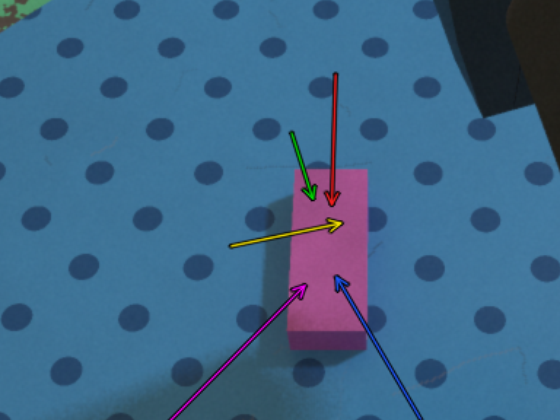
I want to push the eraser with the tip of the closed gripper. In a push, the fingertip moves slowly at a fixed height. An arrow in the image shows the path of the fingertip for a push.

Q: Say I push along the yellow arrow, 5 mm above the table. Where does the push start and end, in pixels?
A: From [230, 246] to [340, 223]

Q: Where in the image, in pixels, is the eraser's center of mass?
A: [329, 257]

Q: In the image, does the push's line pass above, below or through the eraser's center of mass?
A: Above it

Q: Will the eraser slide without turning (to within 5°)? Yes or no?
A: No
